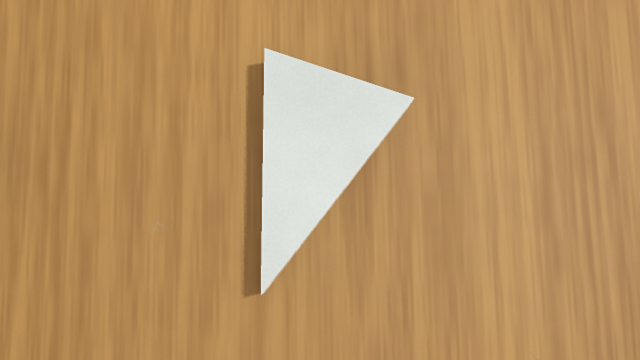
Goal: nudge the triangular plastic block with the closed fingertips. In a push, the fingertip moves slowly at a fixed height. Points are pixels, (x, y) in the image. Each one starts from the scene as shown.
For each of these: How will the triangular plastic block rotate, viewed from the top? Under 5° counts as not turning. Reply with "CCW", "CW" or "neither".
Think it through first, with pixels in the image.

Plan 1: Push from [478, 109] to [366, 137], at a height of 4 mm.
Center of mass: [314, 148]
The line of the push goes through the center of mass.
The fingertip meets that side 52° from head-on, so it slides along it, and the force ends up right of the center of mass.
That turns it counterclockwise.
Answer: CCW

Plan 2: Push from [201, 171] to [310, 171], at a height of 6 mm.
Center of mass: [314, 148]
Looking along the push, its line passes 8 mm right of the center of mass.
Pushing on the right turns it counterclockwise.
Answer: CCW

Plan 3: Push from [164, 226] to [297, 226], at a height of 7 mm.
Center of mass: [314, 148]
Looking along the push, its line passes 25 mm right of the center of mass.
Pushing on the right turns it counterclockwise.
Answer: CCW

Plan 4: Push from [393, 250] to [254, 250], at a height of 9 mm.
Center of mass: [314, 148]
Looking along the push, its line passes 33 mm left of the center of mass.
Pushing on the left turns it clockwise.
Answer: CW

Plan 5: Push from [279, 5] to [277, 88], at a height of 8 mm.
Center of mass: [314, 148]
Looking along the push, its line passes 12 mm right of the center of mass.
Pushing on the right turns it counterclockwise.
Answer: CCW
